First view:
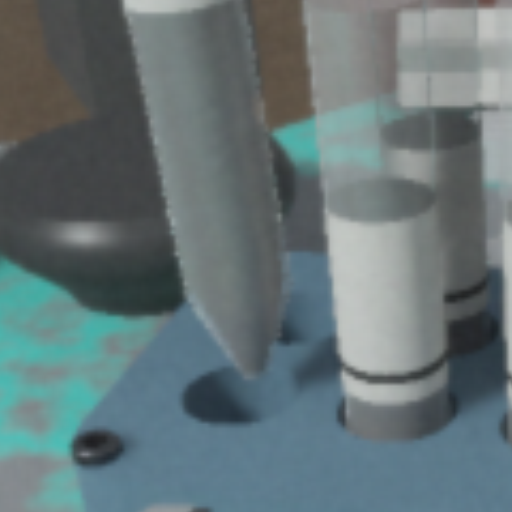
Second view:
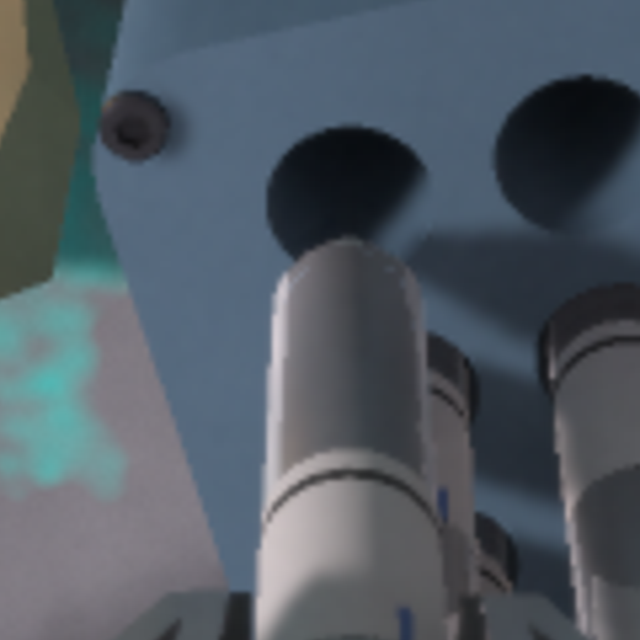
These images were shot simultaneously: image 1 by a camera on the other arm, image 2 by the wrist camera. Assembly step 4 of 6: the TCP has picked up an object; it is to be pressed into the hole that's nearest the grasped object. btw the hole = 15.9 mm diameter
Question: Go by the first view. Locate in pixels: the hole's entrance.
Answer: (240, 393)
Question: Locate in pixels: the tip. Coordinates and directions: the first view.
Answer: (256, 374)
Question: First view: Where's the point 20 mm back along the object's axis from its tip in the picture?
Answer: (228, 229)
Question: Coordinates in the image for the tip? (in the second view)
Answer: (348, 253)
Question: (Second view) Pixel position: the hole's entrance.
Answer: (350, 204)
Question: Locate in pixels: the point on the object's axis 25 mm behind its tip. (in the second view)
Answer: (349, 381)
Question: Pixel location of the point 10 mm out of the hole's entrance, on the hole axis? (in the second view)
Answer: (349, 256)
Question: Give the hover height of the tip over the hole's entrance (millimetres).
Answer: 3.8
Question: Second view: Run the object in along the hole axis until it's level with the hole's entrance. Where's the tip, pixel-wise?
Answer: (348, 233)
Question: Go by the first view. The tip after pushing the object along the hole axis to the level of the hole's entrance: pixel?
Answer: (259, 399)
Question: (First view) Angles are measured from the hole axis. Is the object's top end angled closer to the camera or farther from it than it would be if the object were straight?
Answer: It's angled farther from the camera.
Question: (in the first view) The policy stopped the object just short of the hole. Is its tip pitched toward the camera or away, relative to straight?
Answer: Its tip is pitched toward the camera.
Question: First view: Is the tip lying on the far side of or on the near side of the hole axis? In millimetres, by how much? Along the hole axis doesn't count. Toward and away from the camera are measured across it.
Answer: 2.0 mm to the near side
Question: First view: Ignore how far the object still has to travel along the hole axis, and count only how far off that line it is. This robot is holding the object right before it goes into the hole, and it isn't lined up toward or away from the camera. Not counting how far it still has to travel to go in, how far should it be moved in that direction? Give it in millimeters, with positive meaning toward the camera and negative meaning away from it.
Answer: -2.0 mm
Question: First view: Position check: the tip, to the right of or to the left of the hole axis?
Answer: right
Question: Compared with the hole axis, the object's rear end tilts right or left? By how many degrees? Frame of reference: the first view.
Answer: 3° left
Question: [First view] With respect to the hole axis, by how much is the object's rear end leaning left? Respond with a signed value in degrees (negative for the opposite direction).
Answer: +3
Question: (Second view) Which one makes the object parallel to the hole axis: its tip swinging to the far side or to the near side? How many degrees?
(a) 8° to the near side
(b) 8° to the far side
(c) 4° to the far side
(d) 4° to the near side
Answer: d
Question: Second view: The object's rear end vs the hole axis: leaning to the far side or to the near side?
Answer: near side
